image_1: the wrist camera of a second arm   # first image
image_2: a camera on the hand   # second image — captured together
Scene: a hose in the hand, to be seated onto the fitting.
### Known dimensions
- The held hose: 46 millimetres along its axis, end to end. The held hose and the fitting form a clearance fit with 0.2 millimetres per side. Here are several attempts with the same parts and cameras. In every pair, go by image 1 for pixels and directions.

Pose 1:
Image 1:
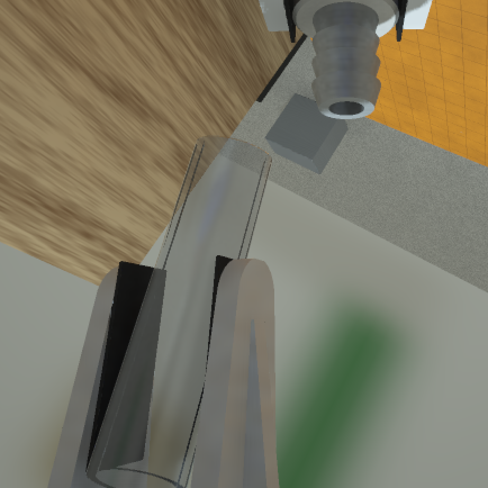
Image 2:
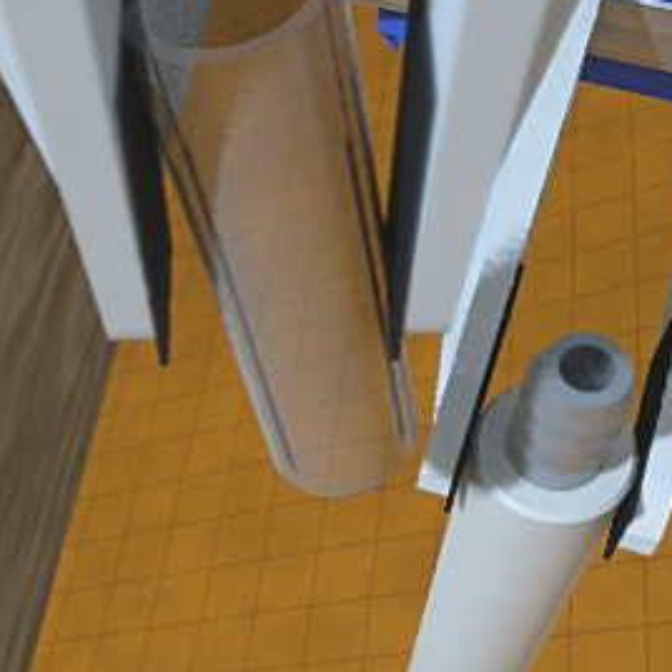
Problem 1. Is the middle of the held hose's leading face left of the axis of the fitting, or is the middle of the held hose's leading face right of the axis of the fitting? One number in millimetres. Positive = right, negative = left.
-16.6
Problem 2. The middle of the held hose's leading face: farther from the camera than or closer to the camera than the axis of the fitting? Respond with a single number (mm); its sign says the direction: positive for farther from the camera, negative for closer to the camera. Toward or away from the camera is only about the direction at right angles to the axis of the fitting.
+16.0
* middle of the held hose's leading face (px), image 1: (235, 150)

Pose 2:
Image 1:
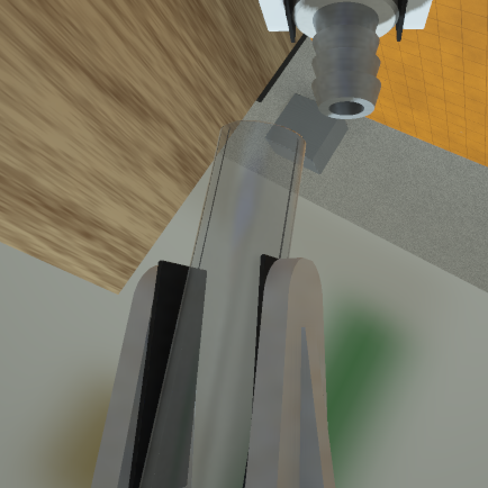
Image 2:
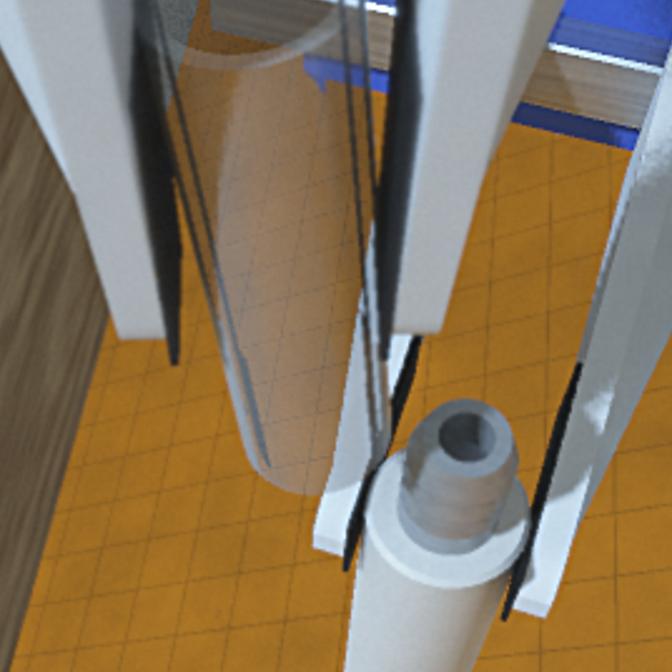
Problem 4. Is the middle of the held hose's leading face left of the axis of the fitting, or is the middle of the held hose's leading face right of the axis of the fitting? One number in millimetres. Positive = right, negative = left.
-11.9
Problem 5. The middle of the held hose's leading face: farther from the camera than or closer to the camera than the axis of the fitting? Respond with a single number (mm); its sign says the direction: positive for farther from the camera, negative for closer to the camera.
+5.9
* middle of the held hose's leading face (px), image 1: (263, 137)

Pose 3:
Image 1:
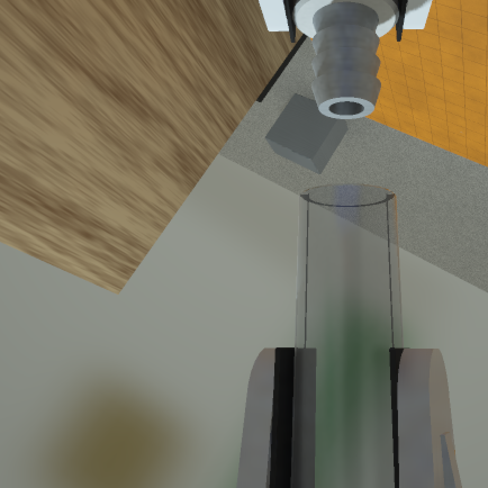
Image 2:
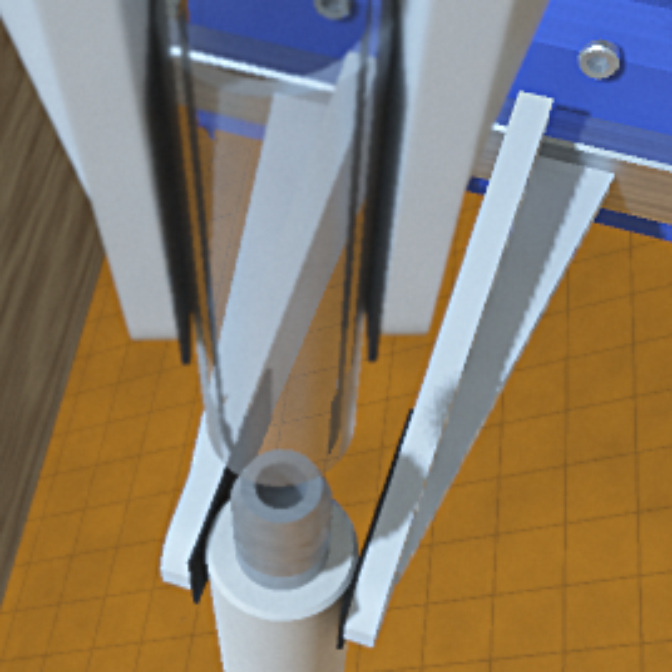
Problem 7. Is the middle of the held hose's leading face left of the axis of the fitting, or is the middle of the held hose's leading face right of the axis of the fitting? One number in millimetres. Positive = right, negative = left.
0.0
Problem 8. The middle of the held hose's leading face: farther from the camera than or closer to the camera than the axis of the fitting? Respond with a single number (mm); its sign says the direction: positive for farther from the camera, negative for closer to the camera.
0.0
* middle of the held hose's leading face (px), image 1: (347, 196)

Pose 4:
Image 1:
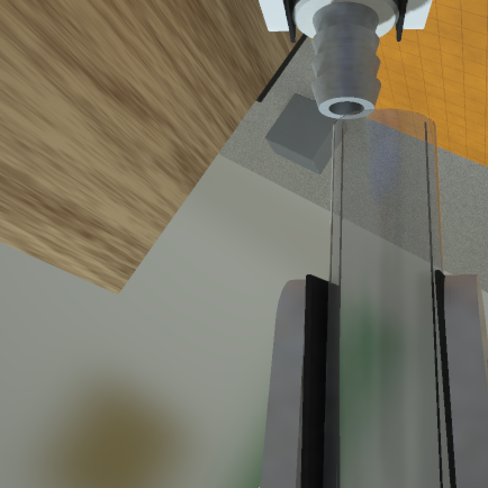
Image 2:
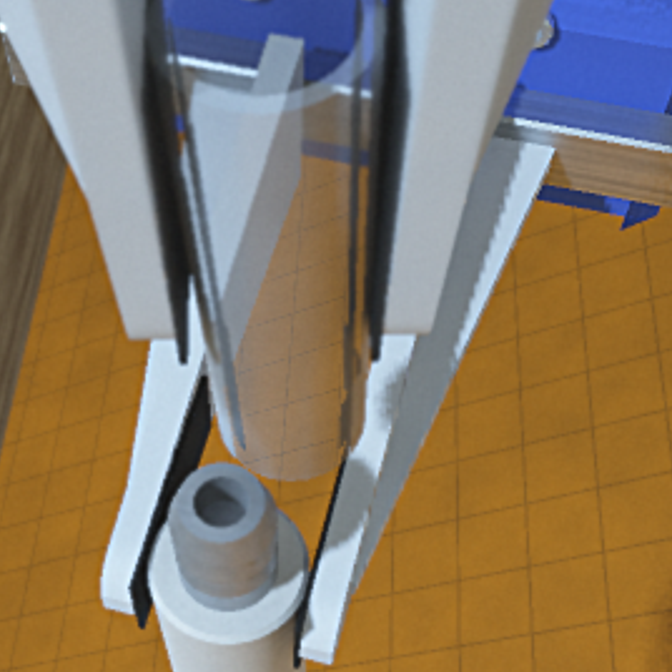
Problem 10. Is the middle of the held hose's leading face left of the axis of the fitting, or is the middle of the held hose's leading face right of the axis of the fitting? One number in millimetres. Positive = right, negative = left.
+4.9
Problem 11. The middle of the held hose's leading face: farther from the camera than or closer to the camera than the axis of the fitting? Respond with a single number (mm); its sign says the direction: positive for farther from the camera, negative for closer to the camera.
-7.0
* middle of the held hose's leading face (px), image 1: (384, 126)

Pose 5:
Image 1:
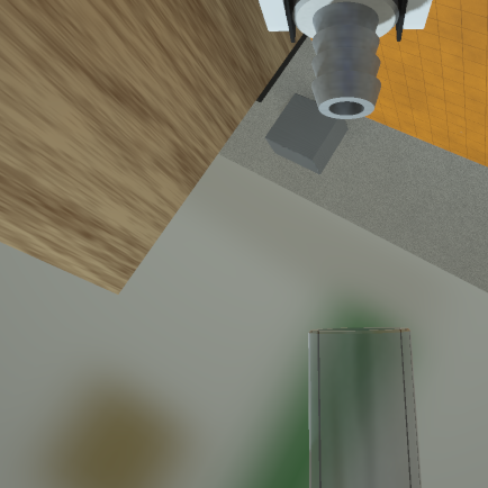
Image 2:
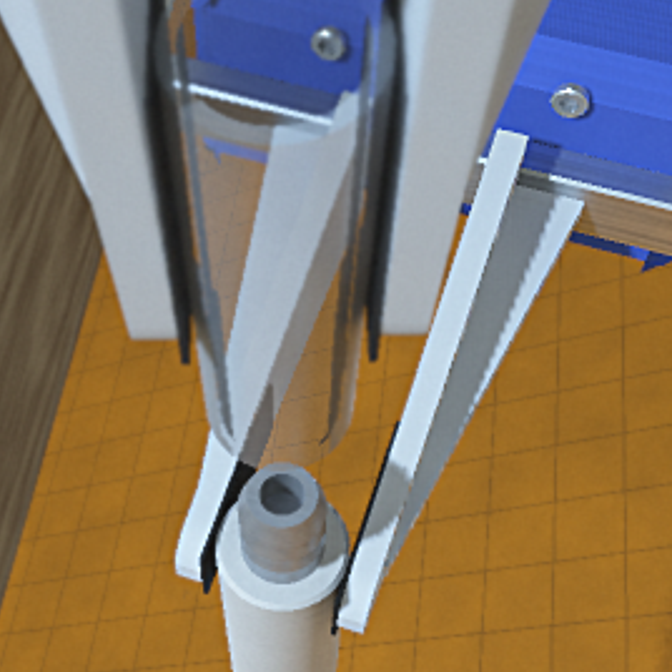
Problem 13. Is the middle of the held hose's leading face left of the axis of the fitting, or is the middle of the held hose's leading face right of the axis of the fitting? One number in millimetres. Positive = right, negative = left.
+1.3
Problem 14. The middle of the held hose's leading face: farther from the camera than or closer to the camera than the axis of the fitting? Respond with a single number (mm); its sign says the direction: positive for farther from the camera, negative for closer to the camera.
+4.1
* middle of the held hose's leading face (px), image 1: (359, 329)

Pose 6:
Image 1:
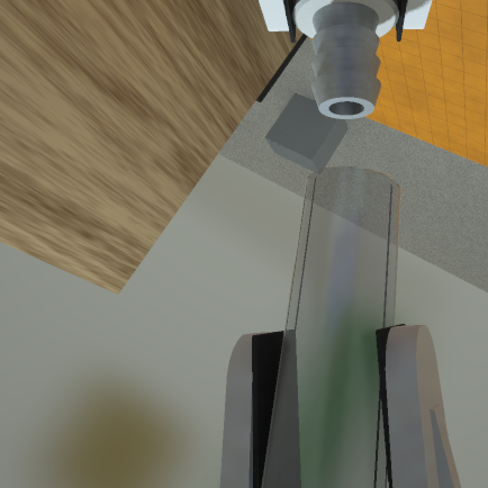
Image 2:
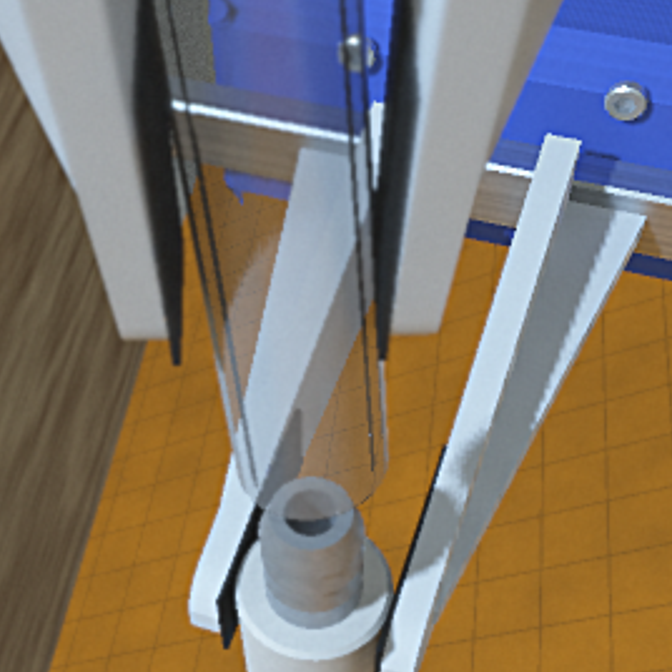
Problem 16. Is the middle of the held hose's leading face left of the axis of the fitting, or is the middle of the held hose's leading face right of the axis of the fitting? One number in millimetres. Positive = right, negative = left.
+0.8
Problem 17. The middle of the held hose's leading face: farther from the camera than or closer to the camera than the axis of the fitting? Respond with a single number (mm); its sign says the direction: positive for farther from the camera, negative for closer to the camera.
+1.3
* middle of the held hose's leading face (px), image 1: (353, 185)
